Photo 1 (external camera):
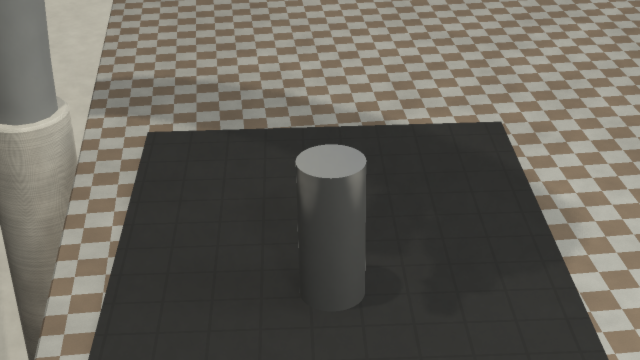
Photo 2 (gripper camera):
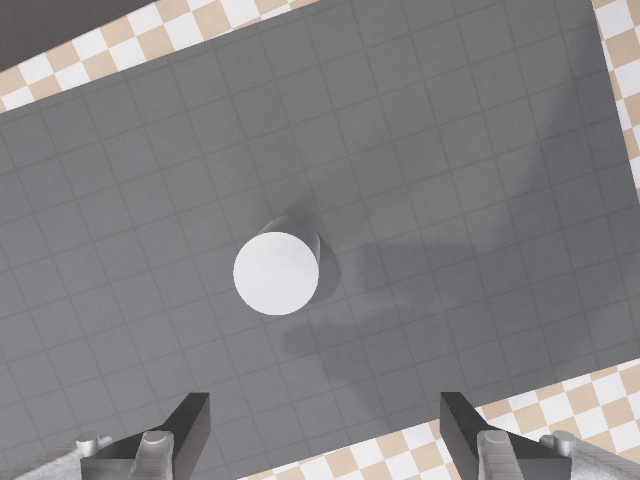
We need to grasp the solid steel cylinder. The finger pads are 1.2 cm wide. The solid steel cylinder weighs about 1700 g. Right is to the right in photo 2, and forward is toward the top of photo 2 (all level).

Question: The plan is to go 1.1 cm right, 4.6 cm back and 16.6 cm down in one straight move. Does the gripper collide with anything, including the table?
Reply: No
